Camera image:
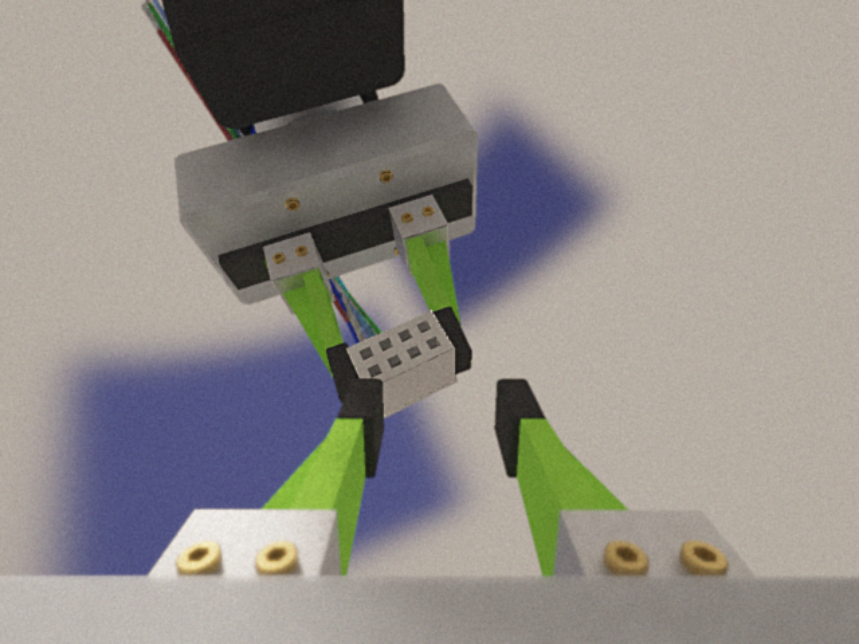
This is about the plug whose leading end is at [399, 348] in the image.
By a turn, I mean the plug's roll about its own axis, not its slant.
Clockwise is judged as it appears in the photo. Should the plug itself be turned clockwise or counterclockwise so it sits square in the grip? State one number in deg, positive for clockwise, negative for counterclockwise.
6
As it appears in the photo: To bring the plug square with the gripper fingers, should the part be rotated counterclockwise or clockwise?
clockwise
